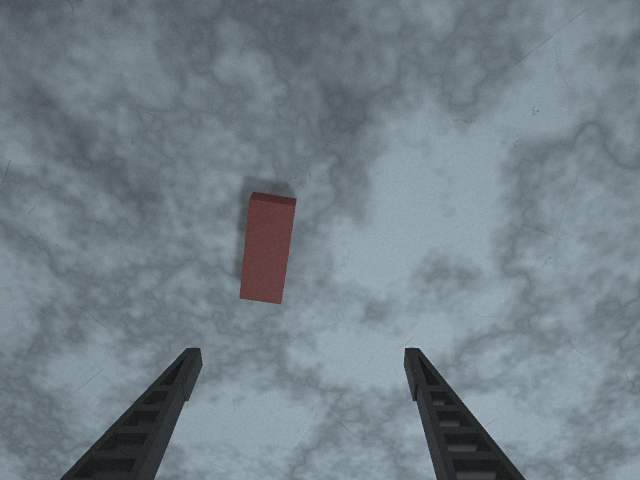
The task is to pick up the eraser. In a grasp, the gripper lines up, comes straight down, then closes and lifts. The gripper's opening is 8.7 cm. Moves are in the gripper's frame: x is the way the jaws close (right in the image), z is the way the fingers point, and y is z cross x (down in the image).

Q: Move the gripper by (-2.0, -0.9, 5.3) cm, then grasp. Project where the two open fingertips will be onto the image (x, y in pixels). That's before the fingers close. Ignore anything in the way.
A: (188, 279) and (350, 279)

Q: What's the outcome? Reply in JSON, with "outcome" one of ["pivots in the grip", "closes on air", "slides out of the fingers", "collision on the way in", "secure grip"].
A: {"outcome": "secure grip"}
